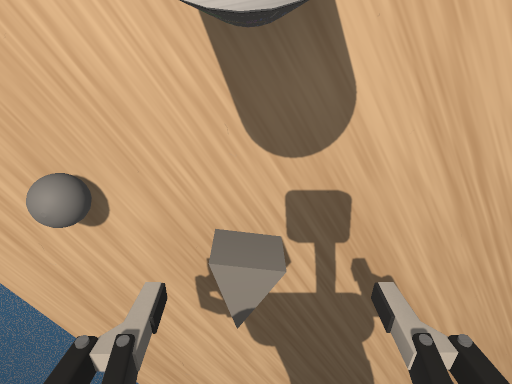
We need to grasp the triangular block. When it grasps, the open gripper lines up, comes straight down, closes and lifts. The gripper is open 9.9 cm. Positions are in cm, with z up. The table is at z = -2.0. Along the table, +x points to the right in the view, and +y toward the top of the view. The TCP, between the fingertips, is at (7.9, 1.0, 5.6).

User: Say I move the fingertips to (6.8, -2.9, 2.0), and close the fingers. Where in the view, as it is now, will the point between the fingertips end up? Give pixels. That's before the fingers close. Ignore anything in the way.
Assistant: (248, 293)

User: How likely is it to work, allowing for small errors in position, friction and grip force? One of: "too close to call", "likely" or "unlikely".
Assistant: unlikely
